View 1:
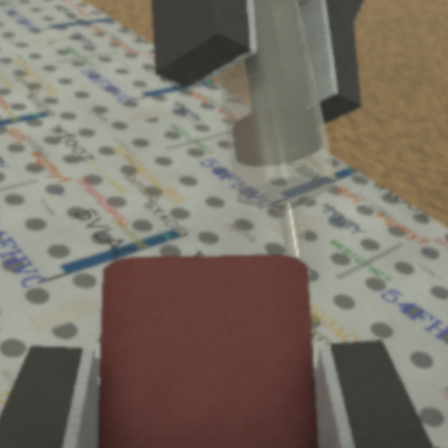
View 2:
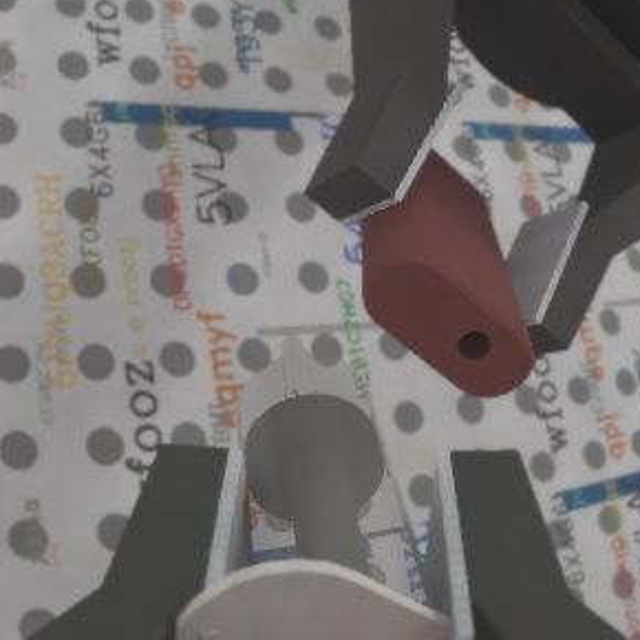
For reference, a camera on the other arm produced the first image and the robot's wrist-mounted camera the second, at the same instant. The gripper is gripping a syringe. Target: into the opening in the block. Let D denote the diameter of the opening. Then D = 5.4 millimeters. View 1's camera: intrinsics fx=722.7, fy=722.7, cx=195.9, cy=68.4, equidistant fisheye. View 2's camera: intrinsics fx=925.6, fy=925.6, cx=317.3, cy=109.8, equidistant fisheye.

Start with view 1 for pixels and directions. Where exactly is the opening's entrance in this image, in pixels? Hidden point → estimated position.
(177, 265)
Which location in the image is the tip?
(300, 277)
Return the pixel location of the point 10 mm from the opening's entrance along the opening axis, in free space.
(177, 208)
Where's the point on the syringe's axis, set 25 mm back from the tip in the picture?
(279, 153)
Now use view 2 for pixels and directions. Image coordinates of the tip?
(291, 345)
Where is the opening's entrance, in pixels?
(474, 345)
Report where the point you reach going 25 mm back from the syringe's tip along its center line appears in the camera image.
(310, 444)
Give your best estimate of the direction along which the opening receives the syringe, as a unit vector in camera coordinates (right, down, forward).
[0.03, -0.31, 0.95]
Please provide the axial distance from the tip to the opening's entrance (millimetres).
2.5
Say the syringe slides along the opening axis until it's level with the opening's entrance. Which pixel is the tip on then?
(292, 336)
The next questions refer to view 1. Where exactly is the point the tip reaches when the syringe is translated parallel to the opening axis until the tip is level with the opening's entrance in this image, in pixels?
(301, 290)
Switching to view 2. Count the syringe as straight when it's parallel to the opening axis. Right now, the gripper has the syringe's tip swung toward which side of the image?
Left
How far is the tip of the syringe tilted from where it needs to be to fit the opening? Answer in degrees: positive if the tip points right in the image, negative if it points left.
-9°
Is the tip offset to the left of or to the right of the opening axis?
left
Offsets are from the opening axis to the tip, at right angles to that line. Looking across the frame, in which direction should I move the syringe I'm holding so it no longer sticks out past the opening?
To the right.
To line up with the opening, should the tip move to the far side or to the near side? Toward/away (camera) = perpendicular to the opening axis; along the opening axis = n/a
far side
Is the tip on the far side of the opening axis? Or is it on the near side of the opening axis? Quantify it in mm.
3.8 mm to the near side
